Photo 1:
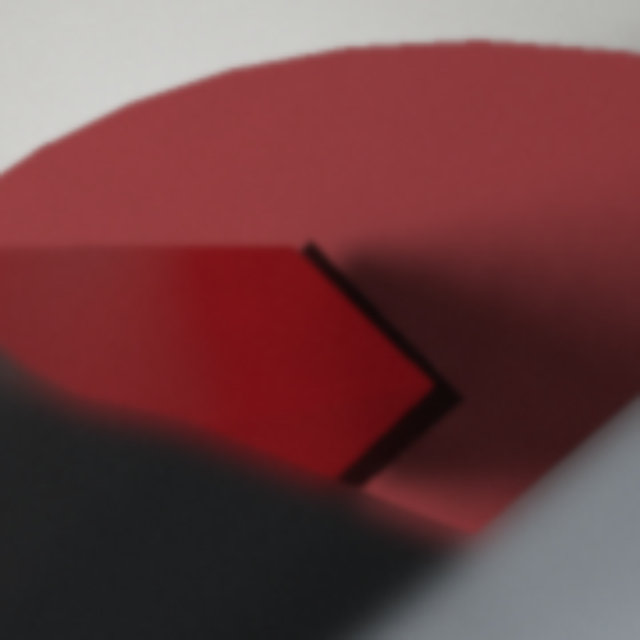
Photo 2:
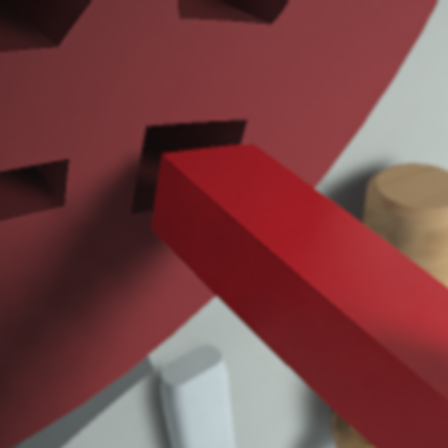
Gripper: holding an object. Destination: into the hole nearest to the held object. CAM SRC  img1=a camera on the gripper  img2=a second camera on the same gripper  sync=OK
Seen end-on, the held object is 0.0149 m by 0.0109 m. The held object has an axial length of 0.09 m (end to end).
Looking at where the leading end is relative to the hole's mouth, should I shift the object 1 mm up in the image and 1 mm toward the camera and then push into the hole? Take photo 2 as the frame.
Yes. It's already straight, so go ahead.

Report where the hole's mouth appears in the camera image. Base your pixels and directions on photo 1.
x=325, y=374

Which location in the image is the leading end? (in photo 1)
x=310, y=364

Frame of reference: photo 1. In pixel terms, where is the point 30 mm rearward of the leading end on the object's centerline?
x=94, y=394

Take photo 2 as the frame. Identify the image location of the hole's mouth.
x=189, y=164

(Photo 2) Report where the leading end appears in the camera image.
x=202, y=184

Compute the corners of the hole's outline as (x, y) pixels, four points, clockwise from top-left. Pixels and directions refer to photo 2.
x=145, y=125, x=248, y=119, x=228, y=198, x=131, y=214

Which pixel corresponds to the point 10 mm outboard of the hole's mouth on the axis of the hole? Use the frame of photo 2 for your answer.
x=221, y=191

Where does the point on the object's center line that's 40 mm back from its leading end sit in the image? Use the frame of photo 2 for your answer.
x=379, y=335

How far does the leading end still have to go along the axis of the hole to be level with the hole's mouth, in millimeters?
4 mm

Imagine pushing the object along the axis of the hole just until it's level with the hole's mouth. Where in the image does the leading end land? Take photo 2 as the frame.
x=188, y=172

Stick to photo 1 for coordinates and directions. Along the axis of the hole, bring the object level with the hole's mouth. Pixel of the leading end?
x=335, y=361

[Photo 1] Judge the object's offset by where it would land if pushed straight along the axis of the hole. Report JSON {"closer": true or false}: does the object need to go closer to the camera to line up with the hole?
{"closer": false}

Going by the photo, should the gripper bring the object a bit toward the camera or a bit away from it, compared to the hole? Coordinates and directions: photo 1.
A bit away from the camera, 1 mm.
